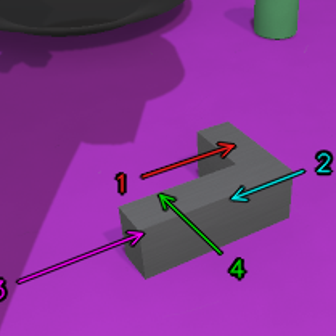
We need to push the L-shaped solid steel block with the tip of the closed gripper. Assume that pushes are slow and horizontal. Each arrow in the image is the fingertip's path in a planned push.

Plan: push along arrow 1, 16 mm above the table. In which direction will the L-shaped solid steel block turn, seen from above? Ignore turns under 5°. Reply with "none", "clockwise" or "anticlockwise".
clockwise

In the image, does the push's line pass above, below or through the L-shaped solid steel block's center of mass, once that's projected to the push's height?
Above it
